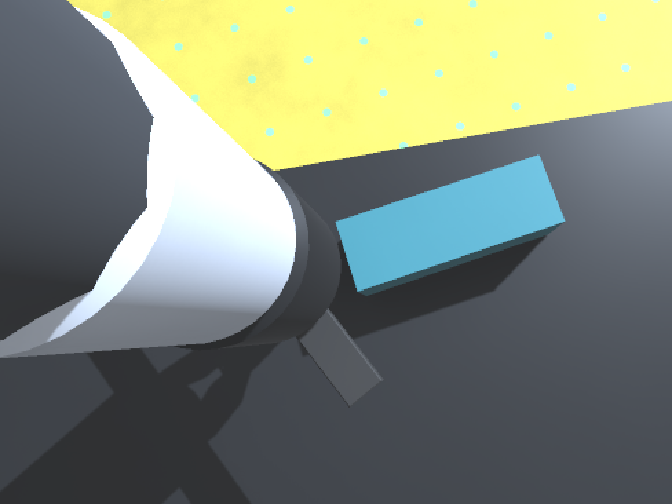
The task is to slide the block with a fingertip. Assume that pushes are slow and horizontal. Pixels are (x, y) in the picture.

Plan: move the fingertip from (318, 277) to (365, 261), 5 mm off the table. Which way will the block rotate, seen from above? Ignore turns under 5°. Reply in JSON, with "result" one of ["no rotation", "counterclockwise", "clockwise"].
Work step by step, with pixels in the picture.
In the picture, it goes mostly right.
The center of mass is at (448, 228). Projected to the push's height, it's at (447, 233).
The push's line passes through the center of mass.
Pushing right, through the center of mass, slides it with almost no turn.
Answer: {"result": "no rotation"}
